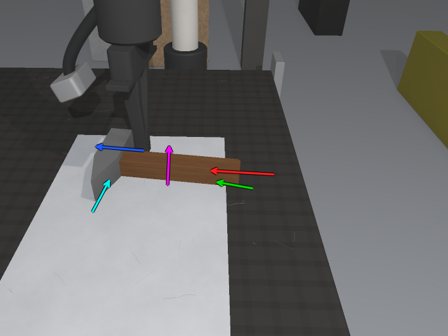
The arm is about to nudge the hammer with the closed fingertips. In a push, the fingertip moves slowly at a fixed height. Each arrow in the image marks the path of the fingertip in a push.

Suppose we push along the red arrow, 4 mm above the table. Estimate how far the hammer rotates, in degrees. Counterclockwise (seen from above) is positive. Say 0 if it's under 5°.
0
